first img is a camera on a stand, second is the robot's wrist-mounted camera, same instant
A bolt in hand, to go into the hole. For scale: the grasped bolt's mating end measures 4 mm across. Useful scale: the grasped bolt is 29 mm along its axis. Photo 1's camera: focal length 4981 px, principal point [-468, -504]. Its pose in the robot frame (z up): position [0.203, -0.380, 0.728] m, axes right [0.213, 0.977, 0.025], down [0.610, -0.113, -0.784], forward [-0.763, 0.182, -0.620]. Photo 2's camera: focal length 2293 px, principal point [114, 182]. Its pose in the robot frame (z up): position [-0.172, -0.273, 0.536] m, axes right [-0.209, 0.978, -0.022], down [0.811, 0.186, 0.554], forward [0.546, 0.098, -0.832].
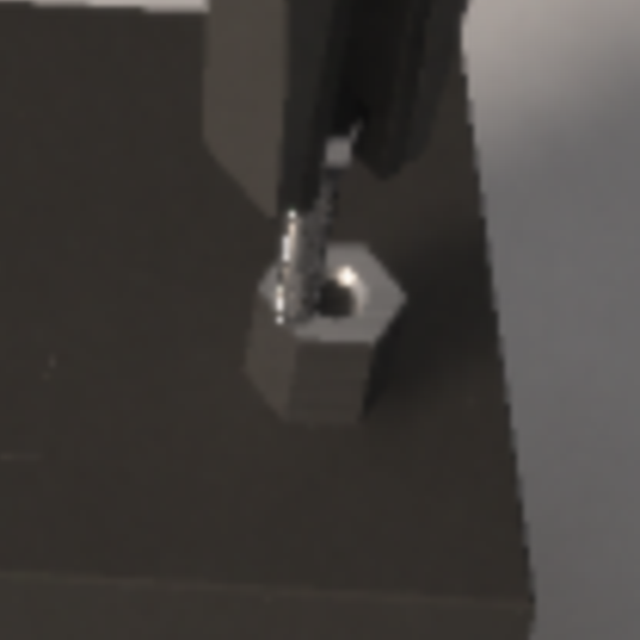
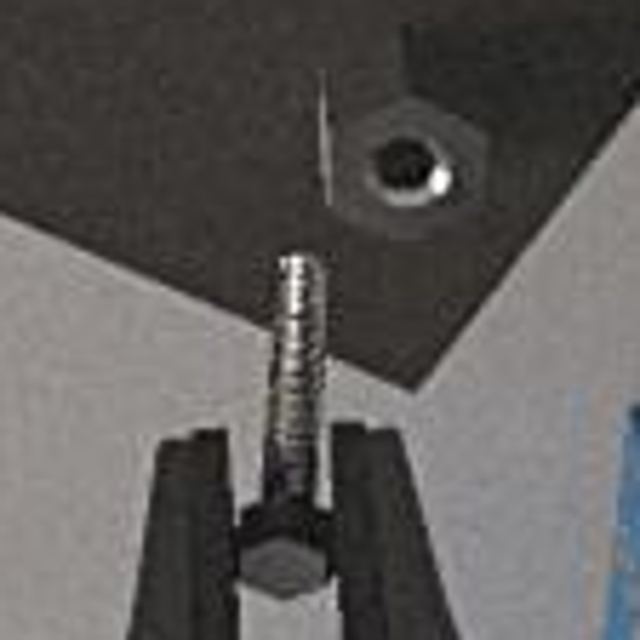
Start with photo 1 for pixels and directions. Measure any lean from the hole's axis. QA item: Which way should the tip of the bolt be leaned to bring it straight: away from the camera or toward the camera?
The tip should be leaned 8° toward the camera.
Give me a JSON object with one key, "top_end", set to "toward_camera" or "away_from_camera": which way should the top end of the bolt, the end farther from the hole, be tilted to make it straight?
{"top_end": "away_from_camera"}
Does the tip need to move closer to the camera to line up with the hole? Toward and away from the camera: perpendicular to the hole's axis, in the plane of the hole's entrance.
no
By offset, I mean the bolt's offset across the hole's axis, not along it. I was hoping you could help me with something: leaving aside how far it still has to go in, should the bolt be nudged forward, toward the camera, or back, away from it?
back
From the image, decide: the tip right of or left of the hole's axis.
left
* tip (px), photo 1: [295, 308]
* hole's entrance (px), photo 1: [332, 292]
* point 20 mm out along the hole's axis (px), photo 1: [360, 135]
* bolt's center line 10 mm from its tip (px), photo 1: [306, 241]
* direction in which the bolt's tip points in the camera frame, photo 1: [0.01, 0.70, 0.72]
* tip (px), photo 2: [304, 271]
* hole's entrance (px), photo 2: [406, 172]
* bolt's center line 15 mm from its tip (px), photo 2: [294, 416]
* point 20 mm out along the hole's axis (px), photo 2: [431, 335]
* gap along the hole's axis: 6 mm
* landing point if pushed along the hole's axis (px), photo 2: [300, 224]
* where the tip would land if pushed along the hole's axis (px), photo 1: [287, 355]
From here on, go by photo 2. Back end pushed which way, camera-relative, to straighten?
Toward the camera.
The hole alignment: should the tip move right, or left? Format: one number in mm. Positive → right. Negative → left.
8
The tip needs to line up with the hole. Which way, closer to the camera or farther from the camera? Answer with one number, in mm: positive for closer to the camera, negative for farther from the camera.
4
